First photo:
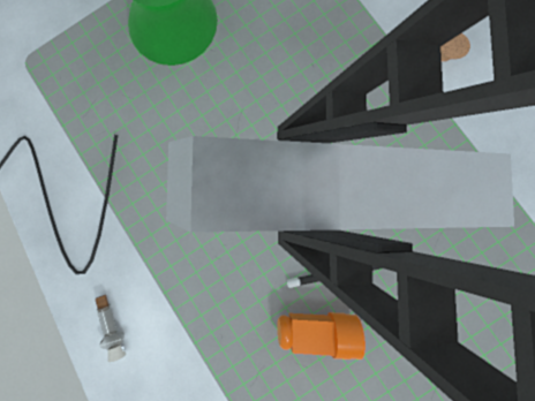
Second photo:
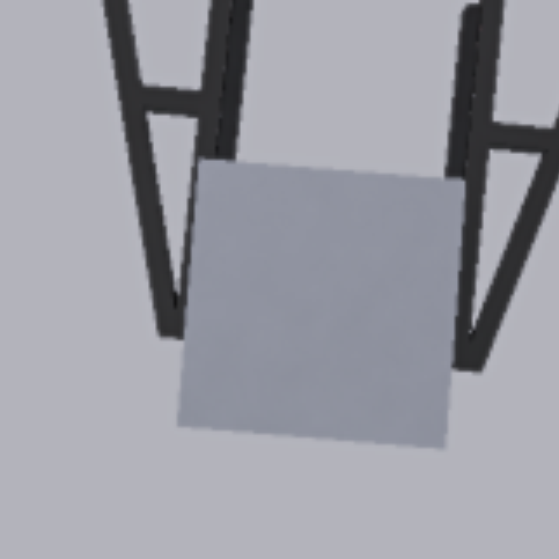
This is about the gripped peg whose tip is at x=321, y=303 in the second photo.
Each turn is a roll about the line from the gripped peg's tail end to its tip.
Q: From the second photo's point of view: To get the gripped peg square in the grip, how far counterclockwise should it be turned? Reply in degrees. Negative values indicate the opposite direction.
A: -2
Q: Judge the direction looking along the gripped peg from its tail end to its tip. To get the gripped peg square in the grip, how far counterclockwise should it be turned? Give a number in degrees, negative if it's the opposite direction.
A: 2
